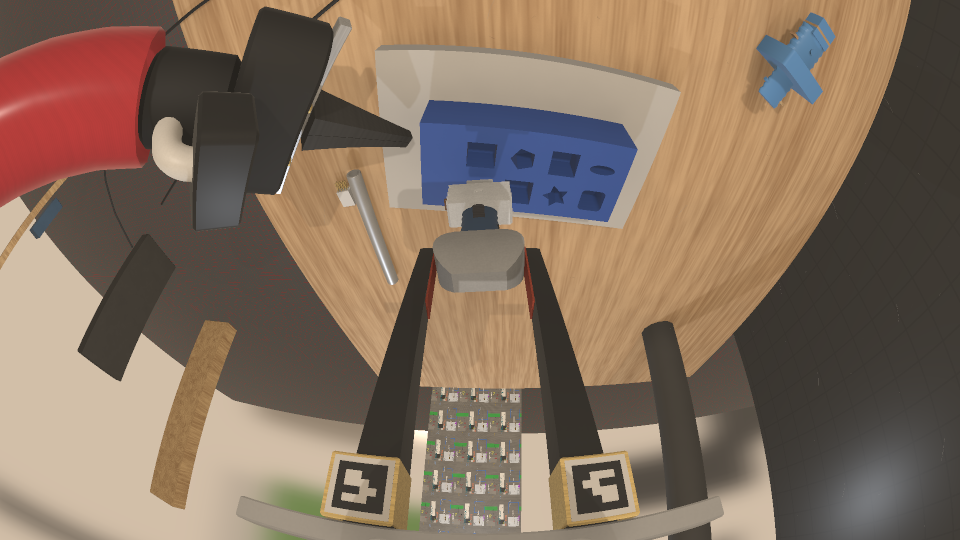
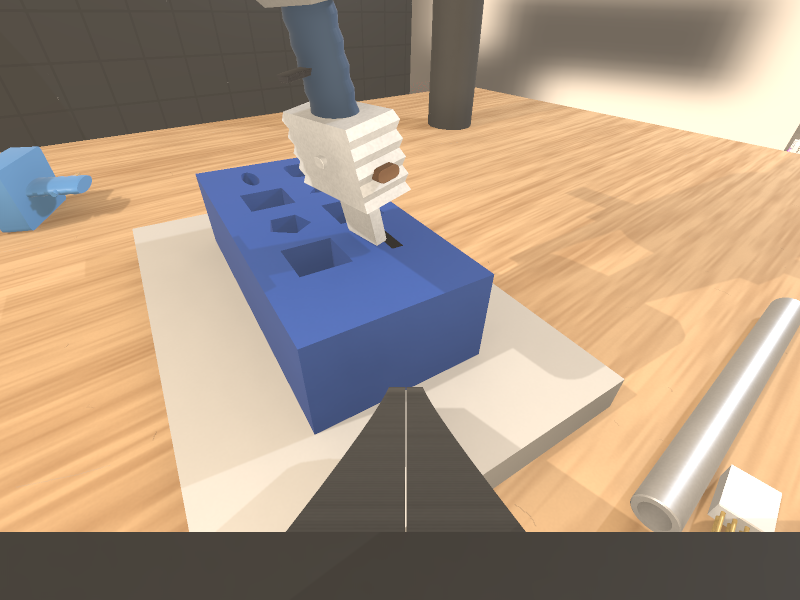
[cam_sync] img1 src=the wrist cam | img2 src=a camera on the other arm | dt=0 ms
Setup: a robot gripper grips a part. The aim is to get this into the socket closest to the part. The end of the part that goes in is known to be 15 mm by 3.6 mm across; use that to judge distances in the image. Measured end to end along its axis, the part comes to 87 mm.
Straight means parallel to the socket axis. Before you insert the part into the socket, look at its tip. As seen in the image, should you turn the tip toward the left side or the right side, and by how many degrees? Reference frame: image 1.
The right side, 2 degrees

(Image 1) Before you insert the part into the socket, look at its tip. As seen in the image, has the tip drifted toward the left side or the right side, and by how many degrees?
The left side, 2 degrees

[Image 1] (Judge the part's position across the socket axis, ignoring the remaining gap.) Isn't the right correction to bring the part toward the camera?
No

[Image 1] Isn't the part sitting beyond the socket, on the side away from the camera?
No

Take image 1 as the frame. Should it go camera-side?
No.

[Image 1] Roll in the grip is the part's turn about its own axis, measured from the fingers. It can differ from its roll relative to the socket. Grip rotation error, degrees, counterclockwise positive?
+4°

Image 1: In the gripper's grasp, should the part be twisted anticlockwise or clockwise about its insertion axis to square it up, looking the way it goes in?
Clockwise

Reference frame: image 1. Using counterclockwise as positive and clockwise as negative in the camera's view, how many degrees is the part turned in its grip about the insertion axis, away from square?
+4°

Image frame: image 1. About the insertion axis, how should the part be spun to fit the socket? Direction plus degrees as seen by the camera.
CW 8°

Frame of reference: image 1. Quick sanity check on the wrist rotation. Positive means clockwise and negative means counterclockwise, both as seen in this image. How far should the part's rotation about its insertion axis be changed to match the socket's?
8°

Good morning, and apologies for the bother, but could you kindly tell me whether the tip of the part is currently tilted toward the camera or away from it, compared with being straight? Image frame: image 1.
Away

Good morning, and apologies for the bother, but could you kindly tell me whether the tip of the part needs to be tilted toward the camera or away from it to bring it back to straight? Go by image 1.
Toward
